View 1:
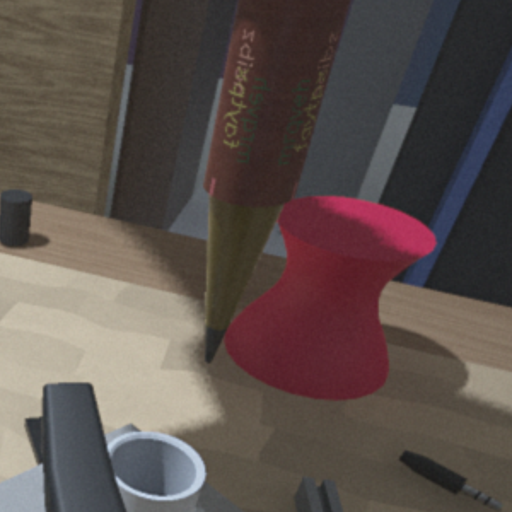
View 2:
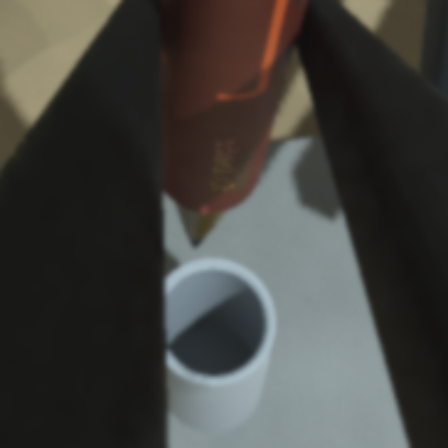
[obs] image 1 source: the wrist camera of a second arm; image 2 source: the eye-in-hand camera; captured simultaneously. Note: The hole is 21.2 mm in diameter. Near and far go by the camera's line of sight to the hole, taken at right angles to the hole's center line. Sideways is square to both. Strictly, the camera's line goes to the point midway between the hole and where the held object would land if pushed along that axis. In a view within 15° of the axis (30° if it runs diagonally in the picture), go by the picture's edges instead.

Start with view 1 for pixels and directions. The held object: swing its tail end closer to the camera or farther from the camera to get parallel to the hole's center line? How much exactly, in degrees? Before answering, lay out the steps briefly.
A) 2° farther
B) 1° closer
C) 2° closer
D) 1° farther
If it were straight, the held object would be seen about 58° from end-on
It's seen about 56° from end-on
Its tail end leans 58 - 56 = 2° closer to the camera, so its bottom points farther from the camera
=> A
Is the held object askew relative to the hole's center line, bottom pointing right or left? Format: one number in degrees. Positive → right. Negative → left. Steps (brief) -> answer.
Bottom at [208, 361]
50 mm back along its center line: [265, 118]
If it were straight, that would be at [278, 116]
The difference has a component of 12.6 px left
At about 6.2 px/mm, that's 12.6 / 6.2 = 2.0 mm
Its tail end leans asin(2.0 / 50) = 2° that way, so its bottom points right
=> 2
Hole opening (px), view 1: [153, 463]
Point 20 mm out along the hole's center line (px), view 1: [170, 400]
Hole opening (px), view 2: [212, 320]
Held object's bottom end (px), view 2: [195, 243]
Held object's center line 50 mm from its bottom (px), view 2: [212, 127]
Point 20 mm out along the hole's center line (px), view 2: [213, 291]
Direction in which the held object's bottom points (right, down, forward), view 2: [-0.02, 0.52, 0.86]
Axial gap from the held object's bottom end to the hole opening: 33.0 mm
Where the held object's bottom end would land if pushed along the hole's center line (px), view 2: [195, 297]
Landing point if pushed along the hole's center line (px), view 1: [176, 472]
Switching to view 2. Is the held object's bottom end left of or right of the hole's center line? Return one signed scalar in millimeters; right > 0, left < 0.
-3.5
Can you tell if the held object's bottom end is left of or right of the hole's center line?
Left
